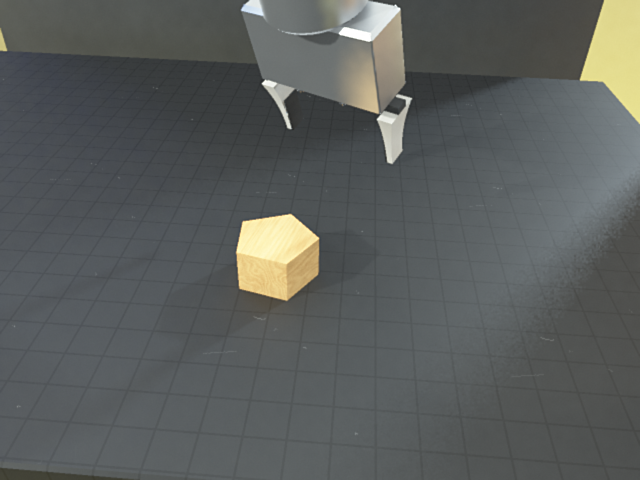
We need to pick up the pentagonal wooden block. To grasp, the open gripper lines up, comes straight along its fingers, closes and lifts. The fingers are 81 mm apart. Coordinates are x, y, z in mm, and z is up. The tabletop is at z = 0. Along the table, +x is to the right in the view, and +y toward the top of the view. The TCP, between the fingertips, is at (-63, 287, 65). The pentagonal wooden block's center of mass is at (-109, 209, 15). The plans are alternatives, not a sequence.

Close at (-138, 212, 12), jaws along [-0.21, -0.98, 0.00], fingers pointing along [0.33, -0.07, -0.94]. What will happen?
It slips out as the fingers close.

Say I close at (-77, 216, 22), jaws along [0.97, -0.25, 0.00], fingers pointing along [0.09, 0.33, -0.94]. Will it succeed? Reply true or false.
false

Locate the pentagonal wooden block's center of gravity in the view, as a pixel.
(275, 255)
